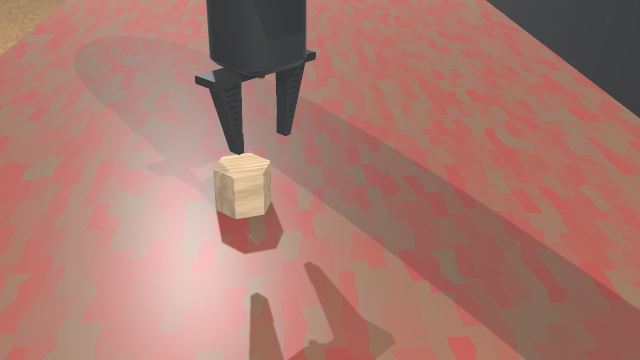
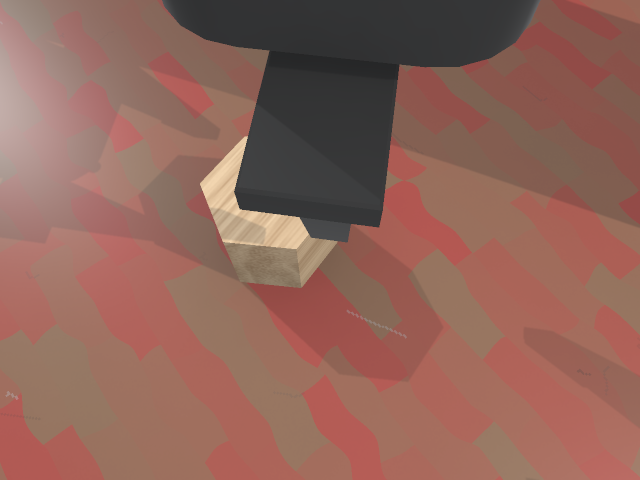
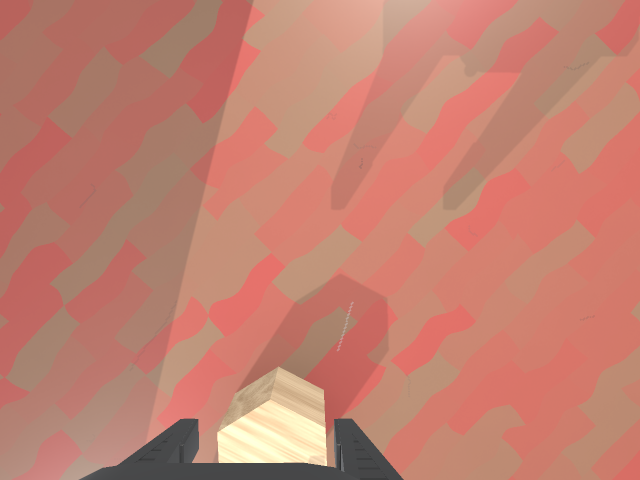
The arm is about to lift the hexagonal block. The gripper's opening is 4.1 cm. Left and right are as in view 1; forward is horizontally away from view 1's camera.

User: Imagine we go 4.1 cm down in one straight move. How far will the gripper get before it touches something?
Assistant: All the way
